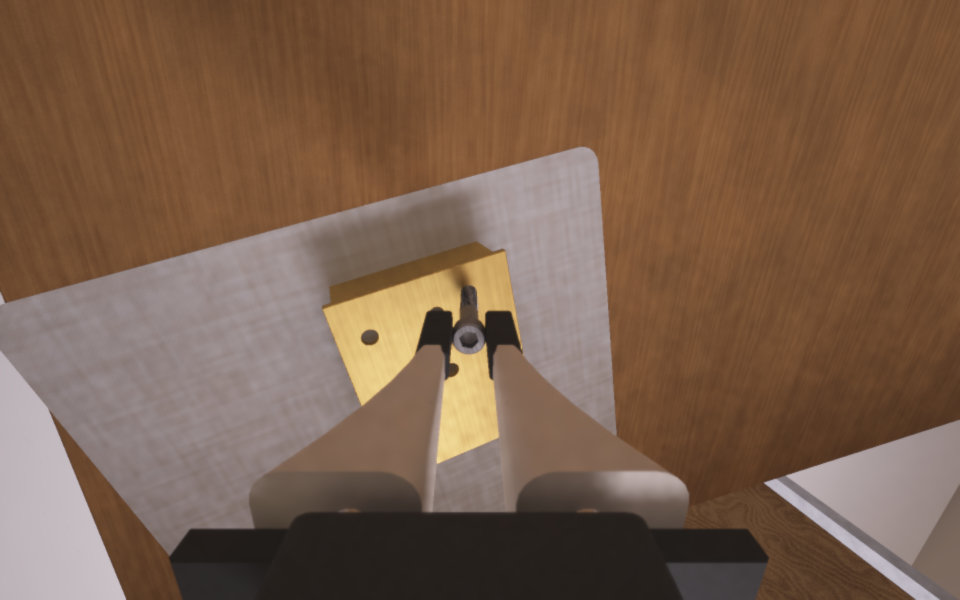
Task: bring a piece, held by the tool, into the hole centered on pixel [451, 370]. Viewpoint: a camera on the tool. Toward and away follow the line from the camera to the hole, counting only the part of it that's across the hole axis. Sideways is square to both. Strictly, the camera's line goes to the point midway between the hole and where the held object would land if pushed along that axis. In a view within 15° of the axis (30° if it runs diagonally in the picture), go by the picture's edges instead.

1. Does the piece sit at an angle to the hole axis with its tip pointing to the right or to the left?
right
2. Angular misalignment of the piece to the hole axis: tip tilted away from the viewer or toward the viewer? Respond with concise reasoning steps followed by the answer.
Tip at (468, 292)
50 mm back along its center line: (468, 334)
If it were straight, that would be at (512, 336)
The difference has a component of 23.0 px toward the viewer
At about 2.24 px/mm, that's 23.0 / 2.24 = 10.3 mm
Its tail end leans asin(10.3 / 50) = 12° that way, so its tip points away from the viewer
Answer: away
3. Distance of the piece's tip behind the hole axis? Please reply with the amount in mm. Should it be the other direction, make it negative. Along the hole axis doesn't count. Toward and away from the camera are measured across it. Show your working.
Tip at (468, 292), hole at (451, 370)
Gap along the axis ≈ 3.6 mm
Pushed straight in, it lands at (466, 290)
Its miss has a component of 55.1 px toward the viewer
Scale that way ≈ 1.7 px/mm
Offset = 55.1 / 1.7 = 32.4 mm
Answer: -32.4
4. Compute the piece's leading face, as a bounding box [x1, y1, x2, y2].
[461, 284, 476, 300]
